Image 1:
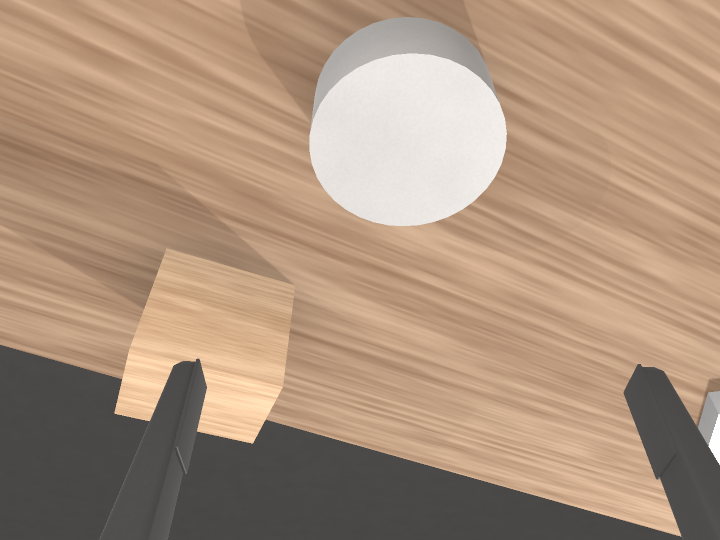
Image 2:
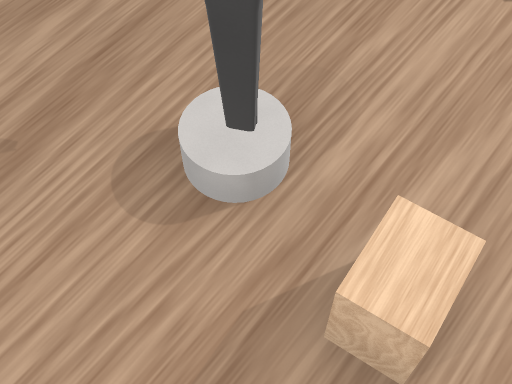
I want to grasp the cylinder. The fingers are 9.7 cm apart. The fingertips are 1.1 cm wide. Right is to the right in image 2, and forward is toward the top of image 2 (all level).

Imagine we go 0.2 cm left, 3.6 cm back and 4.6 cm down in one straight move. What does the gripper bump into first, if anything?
Nothing
